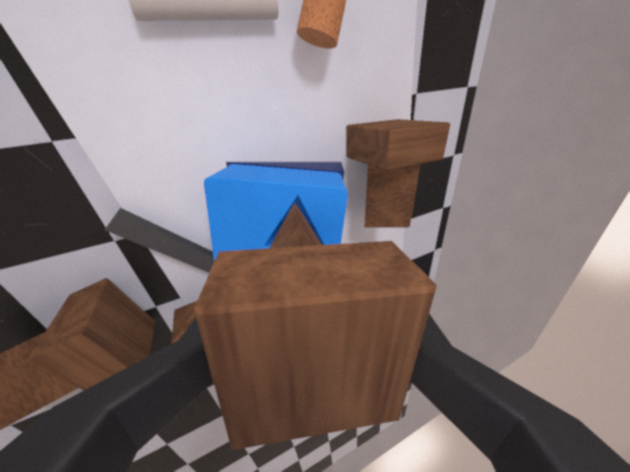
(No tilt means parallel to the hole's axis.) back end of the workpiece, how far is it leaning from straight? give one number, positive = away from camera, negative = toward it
-3°
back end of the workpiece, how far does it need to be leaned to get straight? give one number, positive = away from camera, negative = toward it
+3°
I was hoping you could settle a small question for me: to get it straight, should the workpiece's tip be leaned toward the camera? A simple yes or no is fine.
Yes
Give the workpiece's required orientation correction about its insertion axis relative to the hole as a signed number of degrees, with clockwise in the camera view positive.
4°
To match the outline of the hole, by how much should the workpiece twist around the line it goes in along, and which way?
Clockwise, 4°.
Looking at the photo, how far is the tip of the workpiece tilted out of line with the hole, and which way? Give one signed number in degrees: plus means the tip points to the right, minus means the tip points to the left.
-9°
